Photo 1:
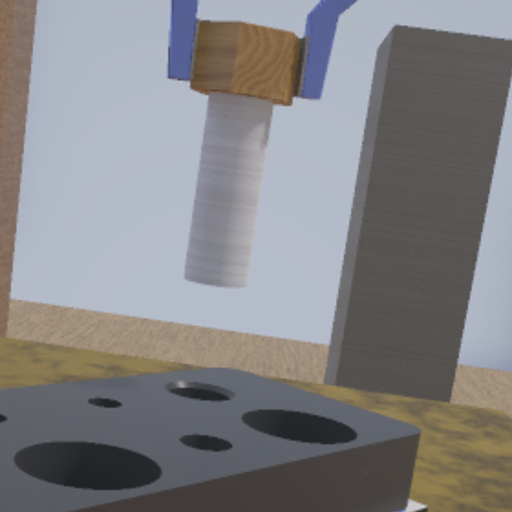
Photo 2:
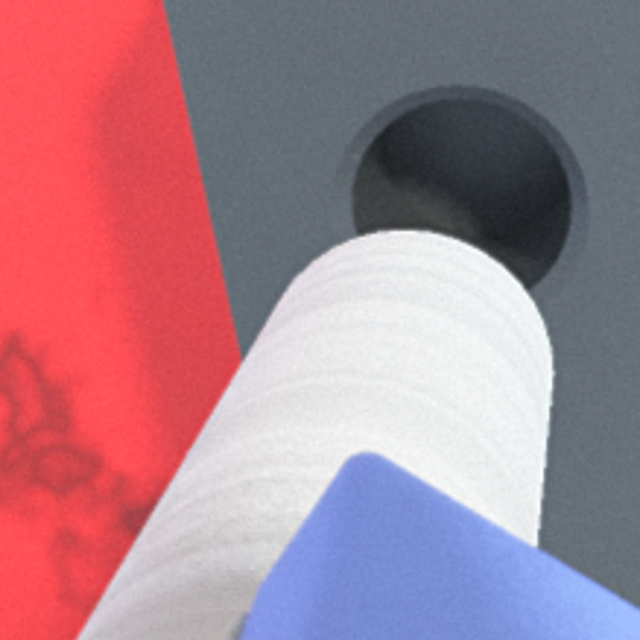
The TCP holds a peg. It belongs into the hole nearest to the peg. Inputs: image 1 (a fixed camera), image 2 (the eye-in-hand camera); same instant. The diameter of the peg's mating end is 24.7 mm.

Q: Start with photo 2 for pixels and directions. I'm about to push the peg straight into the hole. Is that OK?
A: Yes. It's lined up and straight, so guide it straight in.
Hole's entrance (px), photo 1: (200, 391)
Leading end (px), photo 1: (214, 282)
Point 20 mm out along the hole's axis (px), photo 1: (206, 342)
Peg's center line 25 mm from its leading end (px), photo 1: (223, 218)
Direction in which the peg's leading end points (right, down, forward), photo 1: [-0.14, 0.97, 0.20]
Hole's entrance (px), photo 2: (459, 211)
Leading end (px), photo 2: (407, 370)
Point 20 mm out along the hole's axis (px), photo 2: (439, 273)
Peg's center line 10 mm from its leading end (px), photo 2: (391, 421)
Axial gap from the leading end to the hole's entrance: 43.9 mm
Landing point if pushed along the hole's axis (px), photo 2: (459, 211)
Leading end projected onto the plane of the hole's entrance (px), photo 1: (199, 391)
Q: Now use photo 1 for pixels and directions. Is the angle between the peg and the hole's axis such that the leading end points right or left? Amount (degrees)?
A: 0.6° left
